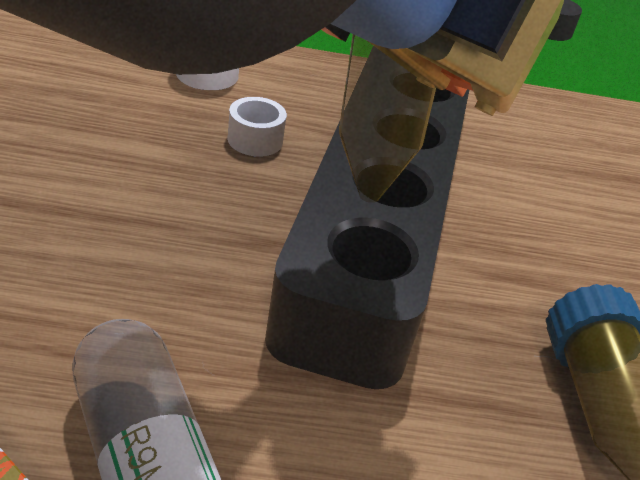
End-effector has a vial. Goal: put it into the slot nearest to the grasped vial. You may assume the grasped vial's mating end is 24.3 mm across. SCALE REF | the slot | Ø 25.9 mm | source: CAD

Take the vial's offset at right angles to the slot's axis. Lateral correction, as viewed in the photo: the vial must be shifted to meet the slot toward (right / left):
Right

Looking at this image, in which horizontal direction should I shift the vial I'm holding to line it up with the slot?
To the right.

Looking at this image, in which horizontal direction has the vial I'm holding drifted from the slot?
To the left.

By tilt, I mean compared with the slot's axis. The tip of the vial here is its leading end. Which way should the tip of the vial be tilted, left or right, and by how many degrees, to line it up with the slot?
Left, 2 degrees

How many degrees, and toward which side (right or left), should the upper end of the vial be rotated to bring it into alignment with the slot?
2° to the right

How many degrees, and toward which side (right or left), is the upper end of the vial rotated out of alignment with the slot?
2° to the left
